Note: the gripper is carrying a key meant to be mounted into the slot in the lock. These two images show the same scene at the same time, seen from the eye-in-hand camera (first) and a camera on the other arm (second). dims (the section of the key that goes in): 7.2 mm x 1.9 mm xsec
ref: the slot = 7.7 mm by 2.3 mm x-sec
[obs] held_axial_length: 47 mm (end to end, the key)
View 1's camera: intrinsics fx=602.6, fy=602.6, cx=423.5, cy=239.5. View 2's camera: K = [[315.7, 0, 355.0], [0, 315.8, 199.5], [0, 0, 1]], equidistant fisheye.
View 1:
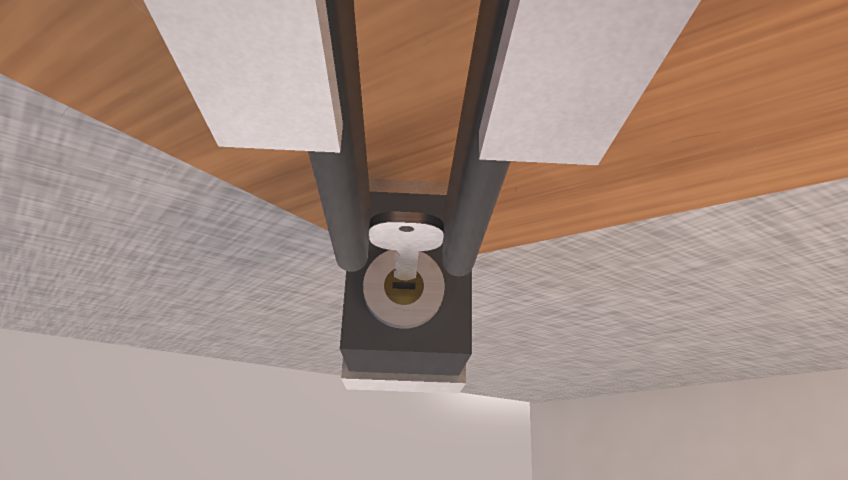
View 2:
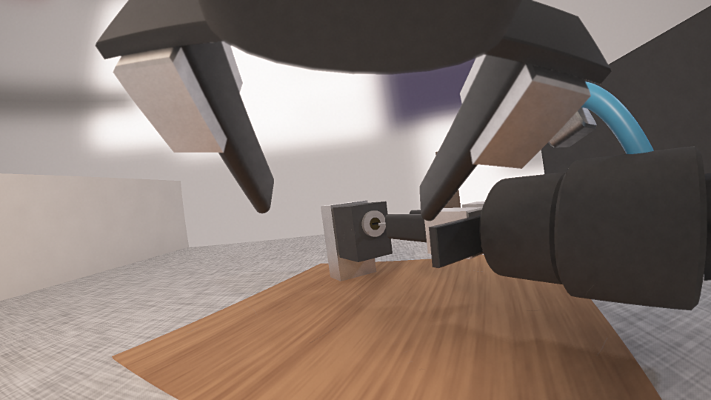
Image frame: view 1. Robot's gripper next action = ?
It's lined up and straight, so guide it straight in.
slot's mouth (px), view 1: (403, 285)
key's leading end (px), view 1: (404, 277)
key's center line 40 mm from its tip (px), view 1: (406, 227)
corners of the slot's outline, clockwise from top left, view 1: (392, 281), (415, 282), (415, 289), (392, 288)
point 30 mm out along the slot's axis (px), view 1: (405, 253)
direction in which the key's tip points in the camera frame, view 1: [-0.04, 0.37, 0.93]
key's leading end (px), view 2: (379, 223)
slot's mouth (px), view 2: (375, 223)
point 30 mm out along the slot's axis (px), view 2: (392, 224)
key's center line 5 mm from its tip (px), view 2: (382, 223)
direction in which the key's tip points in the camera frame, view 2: [-0.48, 0.05, 0.88]
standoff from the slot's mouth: 0.0084 m
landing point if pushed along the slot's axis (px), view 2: (375, 223)
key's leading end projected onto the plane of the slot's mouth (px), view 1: (403, 285)
